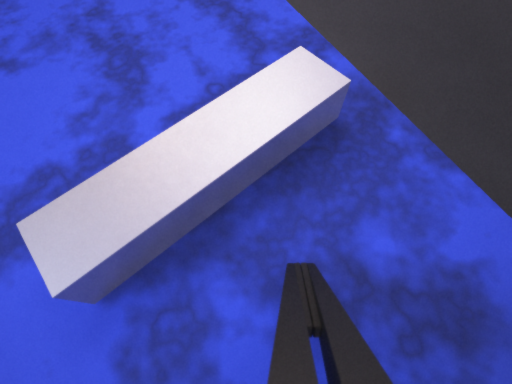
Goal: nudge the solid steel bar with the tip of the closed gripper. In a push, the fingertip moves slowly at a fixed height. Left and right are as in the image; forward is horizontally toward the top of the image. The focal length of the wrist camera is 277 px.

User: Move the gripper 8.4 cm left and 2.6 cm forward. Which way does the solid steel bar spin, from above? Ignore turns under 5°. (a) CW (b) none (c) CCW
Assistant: a
